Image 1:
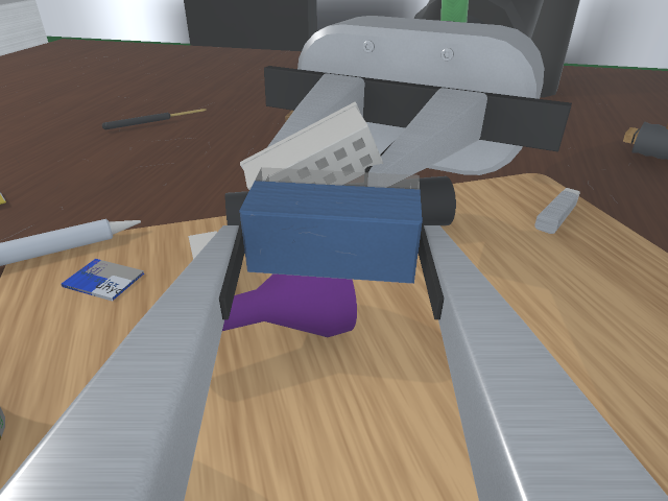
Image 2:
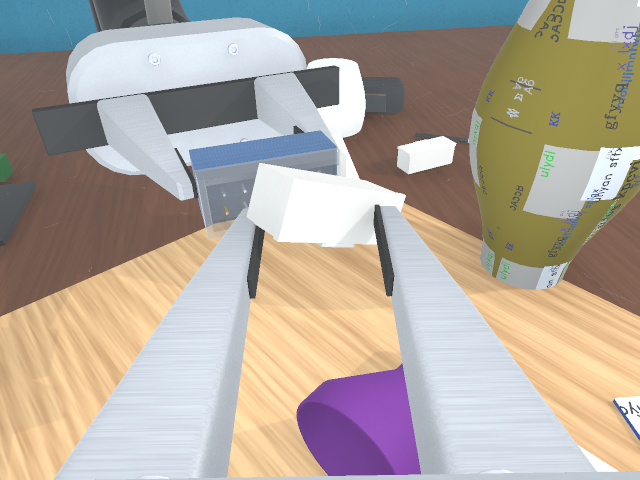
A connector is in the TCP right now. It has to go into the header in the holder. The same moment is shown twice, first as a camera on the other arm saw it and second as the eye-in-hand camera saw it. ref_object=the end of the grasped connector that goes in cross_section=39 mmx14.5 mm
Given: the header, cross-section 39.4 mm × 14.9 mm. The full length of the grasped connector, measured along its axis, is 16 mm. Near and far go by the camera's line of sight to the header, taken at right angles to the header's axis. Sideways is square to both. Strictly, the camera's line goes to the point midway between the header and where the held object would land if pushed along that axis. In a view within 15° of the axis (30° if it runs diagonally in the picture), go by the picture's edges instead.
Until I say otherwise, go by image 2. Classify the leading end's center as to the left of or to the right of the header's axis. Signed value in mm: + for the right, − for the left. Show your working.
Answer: Leading end at (310, 197), header at (277, 197)
Gap along the axis ≈ 8.8 mm
Pushed straight in, it lands at (301, 184)
Its miss has a component of 27.0 px to the right
Scale that way ≈ 3.41 px/mm
Offset = 27.0 / 3.41 = 7.9 mm
So: 7.9
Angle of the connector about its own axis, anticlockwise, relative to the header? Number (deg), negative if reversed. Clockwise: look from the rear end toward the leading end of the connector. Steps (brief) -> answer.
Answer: Across its leading end, its midline runs from (303, 221) to (317, 172)
Matched to the header, that would run from (312, 220) to (308, 173)
So it's rolled about 24° clockwise
So: -24
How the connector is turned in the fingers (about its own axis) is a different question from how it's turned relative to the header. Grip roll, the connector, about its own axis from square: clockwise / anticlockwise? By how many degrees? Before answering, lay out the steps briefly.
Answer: Across its leading end, its midline runs from (303, 221) to (317, 172)
Square in the fingers, that would run from (311, 220) to (309, 172)
So it's rolled about 21° clockwise
So: 21° clockwise
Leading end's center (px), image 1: (317, 176)
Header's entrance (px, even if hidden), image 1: (338, 201)
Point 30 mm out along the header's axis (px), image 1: (347, 156)
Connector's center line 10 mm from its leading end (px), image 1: (310, 159)
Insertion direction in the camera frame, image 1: [-0.11, 0.59, -0.80]
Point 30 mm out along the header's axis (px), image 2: (309, 252)
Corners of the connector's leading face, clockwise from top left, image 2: (258, 162), (365, 180), (351, 225), (245, 218)
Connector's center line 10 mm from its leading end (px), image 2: (333, 208)
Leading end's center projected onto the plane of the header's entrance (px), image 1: (312, 190)
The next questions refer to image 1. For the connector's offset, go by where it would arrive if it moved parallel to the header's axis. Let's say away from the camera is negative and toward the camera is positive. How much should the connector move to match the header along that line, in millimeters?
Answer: -1.4 mm
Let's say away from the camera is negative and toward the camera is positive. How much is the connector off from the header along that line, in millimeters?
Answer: +1.4 mm
